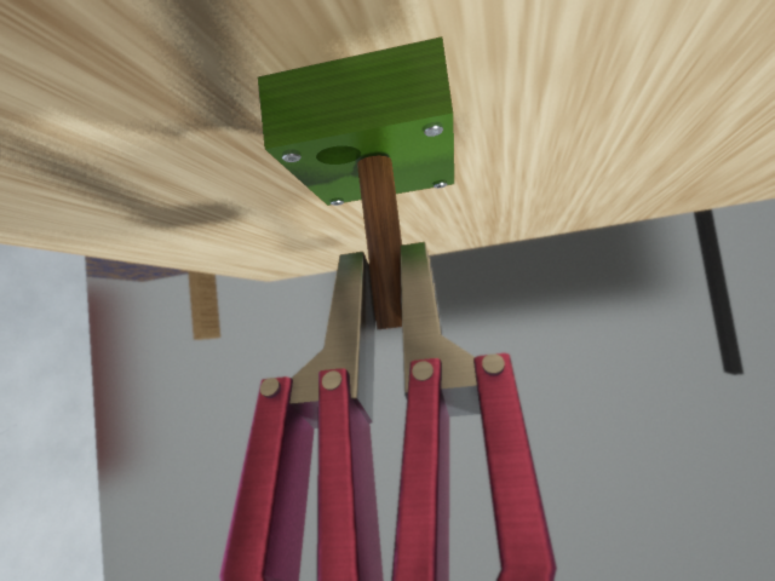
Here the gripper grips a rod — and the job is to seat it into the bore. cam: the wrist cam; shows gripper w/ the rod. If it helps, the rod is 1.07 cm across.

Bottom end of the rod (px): x=374, y=163
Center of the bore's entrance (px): x=338, y=155
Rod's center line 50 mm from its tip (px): x=394, y=326
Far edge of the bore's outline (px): x=340, y=164
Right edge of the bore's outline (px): x=361, y=153
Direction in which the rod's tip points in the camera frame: [-0.12, -0.99, 0.09]
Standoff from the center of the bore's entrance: 1.7 mm
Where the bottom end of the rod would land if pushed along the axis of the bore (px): x=373, y=157
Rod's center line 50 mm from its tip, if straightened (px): x=394, y=326
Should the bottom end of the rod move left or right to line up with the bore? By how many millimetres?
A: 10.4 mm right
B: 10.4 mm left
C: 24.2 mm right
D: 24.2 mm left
B
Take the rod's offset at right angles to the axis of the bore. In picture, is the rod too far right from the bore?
Yes
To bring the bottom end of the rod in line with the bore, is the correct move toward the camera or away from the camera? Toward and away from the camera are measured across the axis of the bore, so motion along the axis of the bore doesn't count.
Toward
